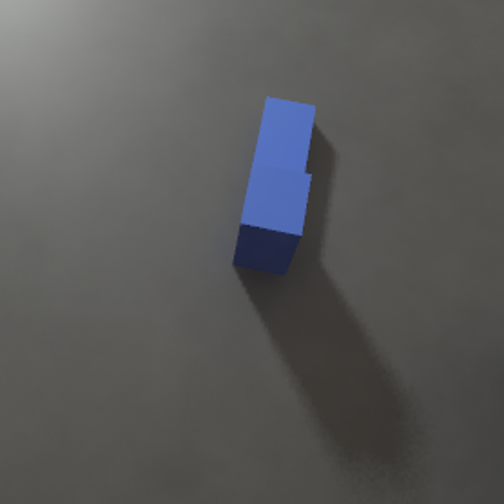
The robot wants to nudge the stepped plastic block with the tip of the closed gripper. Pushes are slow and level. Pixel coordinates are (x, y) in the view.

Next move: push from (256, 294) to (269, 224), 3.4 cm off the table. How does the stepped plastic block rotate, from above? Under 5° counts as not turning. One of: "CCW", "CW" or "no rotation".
no rotation
